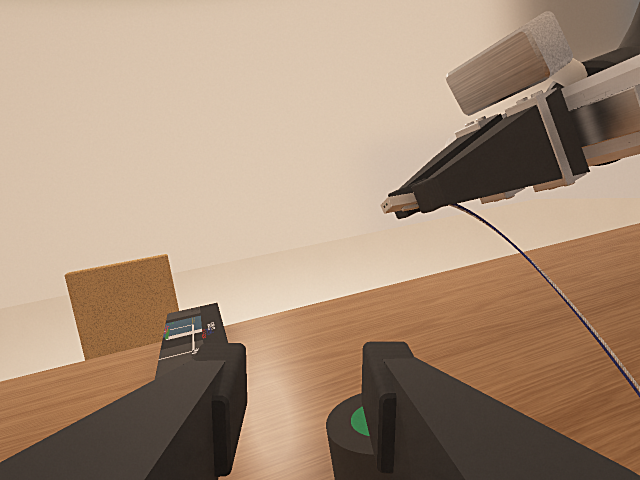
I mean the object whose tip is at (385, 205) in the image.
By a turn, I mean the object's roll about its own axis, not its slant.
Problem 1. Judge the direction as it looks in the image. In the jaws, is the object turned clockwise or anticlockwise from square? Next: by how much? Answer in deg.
19° anticlockwise
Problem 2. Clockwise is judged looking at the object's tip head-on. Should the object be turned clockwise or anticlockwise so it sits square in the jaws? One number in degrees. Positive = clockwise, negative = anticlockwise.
+19
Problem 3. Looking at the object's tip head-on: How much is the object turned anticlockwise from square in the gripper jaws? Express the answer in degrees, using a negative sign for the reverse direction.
+19
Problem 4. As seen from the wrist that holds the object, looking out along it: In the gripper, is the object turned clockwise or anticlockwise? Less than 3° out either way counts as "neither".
clockwise
